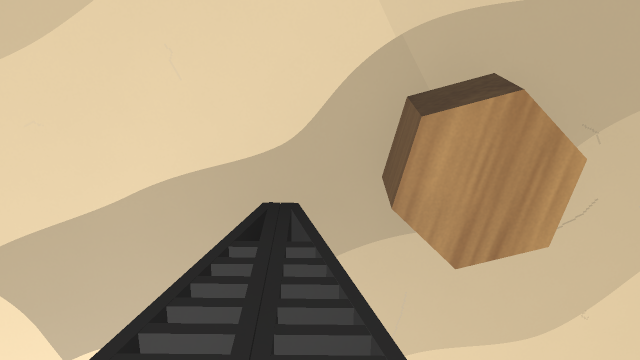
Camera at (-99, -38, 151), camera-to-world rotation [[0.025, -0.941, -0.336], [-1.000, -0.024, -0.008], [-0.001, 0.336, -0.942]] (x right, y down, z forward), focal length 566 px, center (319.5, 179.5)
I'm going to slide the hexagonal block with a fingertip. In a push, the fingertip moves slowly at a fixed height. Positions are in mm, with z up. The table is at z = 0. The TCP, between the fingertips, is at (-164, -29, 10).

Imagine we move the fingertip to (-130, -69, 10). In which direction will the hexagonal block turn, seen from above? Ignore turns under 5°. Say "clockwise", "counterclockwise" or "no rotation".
clockwise

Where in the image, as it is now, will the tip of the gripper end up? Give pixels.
(439, 110)

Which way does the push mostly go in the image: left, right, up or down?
right

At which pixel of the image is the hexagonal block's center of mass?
(475, 168)

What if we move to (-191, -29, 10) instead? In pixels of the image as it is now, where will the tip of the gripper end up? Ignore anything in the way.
(280, 314)
